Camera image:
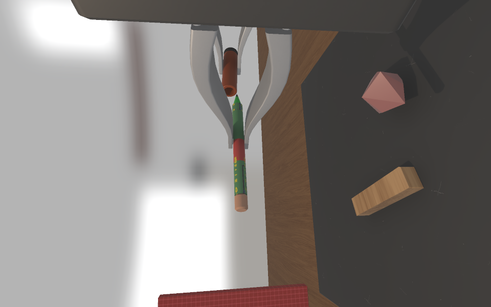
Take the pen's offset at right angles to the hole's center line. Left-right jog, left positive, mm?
6.8 mm

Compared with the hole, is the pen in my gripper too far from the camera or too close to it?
It's too far from the camera.

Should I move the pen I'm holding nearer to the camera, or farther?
I should move it nearer.

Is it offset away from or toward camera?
Away

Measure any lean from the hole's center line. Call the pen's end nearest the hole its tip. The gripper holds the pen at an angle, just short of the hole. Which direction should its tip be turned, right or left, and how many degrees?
Right, 3 degrees

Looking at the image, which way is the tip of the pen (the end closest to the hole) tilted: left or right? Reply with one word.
left

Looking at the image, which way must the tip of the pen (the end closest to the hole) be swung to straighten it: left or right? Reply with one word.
right
